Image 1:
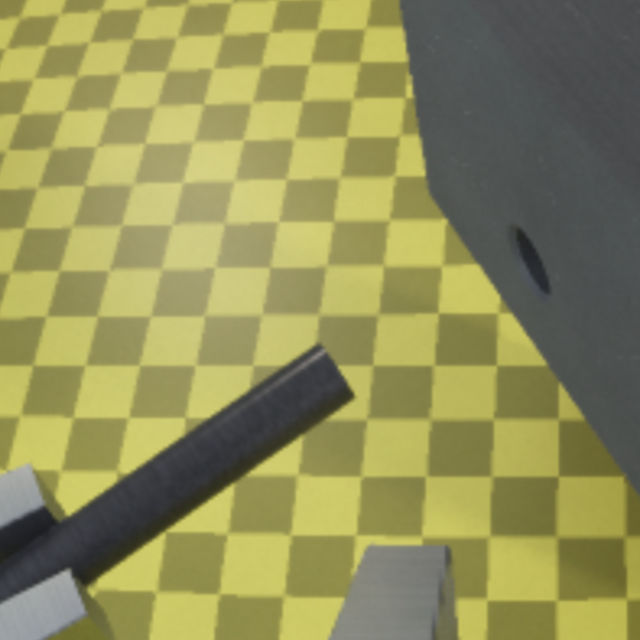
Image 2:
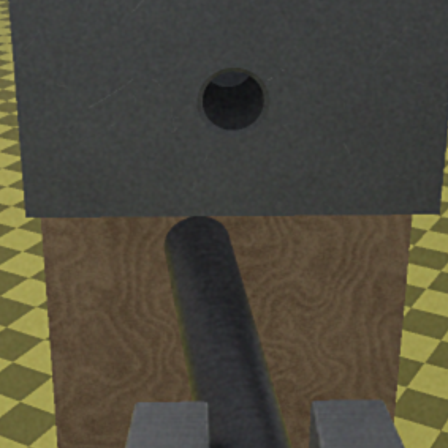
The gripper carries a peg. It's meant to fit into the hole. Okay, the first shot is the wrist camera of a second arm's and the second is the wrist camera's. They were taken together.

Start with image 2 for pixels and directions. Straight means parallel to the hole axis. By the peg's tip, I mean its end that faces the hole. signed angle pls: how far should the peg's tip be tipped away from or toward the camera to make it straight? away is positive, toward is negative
+5.5°
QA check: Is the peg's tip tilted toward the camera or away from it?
The tip is tilted 5.5° toward the camera.
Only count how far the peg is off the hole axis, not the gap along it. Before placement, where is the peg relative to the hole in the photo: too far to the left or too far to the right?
It's too far to the left.
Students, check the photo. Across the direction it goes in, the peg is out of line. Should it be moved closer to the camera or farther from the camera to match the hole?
Closer
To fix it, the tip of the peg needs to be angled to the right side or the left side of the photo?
It needs to be angled to the right side.
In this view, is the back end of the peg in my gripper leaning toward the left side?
No
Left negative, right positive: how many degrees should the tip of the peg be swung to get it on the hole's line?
6.0°
